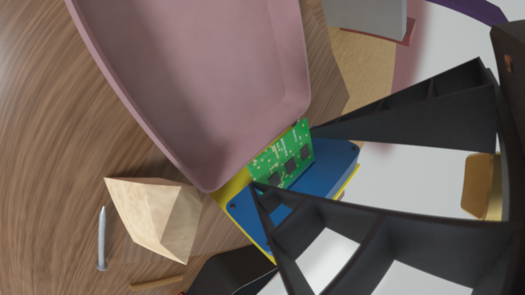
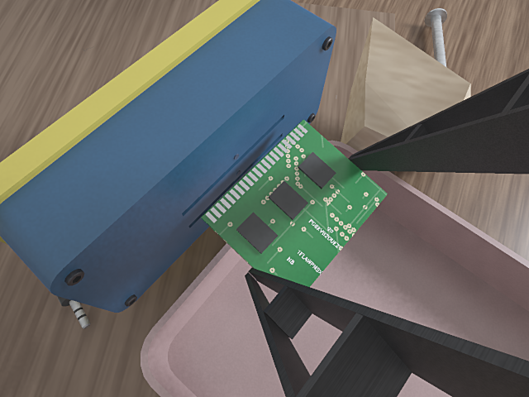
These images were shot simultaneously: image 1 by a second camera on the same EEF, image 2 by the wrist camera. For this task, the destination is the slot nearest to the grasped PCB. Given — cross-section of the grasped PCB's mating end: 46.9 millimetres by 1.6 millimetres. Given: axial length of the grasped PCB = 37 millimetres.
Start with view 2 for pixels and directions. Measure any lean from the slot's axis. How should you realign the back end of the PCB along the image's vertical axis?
Tilt it up

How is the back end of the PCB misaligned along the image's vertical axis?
Tilted down

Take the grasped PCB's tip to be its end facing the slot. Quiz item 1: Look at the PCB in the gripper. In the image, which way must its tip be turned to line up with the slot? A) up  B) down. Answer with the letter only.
B

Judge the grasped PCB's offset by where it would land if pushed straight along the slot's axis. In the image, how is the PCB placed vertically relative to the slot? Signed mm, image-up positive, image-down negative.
+2.8 mm

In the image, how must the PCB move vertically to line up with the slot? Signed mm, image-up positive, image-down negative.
-2.8 mm

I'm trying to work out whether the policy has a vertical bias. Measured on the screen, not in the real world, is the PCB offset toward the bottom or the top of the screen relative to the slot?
Top

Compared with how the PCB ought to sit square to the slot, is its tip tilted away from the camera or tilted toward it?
Toward it

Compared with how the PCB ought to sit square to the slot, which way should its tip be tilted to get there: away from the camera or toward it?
Away from the camera

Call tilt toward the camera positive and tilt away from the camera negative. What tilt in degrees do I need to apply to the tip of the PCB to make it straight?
-9°
